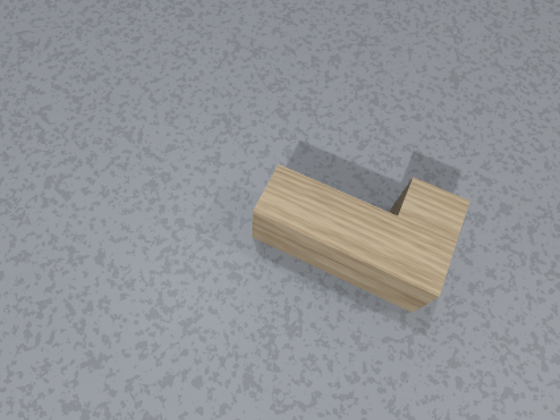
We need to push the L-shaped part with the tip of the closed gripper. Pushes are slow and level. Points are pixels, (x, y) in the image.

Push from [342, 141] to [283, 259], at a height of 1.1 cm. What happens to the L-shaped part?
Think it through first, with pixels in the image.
In the image, it goes mostly down.
The center of mass is at [361, 235]. Projected to the push's height, it's at [359, 239].
The push's line passes left of the center of mass.
Pushing down, left of the center of mass, turns it counterclockwise.
Answer: It slides, and turns counterclockwise by about 45° (seen from above).
